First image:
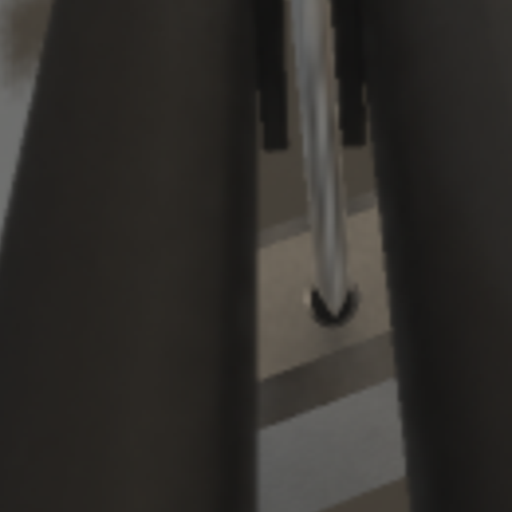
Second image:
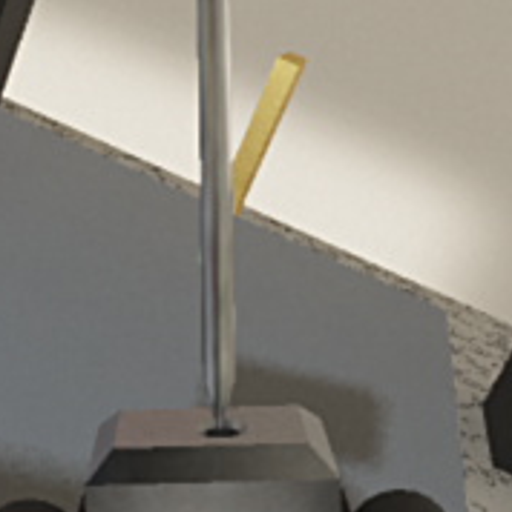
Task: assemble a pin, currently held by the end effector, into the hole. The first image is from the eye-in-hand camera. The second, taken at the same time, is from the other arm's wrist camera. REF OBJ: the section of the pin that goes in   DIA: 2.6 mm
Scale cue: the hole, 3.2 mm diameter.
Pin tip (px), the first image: (335, 314)
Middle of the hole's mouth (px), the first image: (331, 295)
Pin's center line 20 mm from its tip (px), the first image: (321, 137)
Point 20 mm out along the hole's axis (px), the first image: (325, 163)
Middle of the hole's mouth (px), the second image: (221, 428)
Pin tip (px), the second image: (219, 427)
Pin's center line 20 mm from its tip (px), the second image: (215, 182)
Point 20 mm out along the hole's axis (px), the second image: (213, 190)
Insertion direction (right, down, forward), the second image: [0.04, 0.98, 0.20]
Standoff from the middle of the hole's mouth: 1 mm
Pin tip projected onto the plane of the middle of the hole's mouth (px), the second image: (219, 435)
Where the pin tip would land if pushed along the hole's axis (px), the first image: (335, 318)
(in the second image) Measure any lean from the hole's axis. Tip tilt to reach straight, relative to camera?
8.8° away from the camera.
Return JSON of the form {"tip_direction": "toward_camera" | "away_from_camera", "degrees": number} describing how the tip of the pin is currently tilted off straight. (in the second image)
{"tip_direction": "toward_camera", "degrees": 8.8}
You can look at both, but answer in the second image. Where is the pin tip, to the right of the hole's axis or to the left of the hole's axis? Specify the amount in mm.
0 mm
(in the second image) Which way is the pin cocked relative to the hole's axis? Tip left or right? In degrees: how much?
1.1° left
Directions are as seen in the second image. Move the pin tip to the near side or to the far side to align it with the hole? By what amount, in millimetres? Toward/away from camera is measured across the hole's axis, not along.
2 mm to the far side
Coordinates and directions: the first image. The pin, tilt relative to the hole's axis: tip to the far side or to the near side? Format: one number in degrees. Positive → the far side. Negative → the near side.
-8.8
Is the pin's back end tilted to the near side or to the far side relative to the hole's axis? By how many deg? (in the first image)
8.8° to the far side
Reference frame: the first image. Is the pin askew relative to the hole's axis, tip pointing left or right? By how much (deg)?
1.3° right
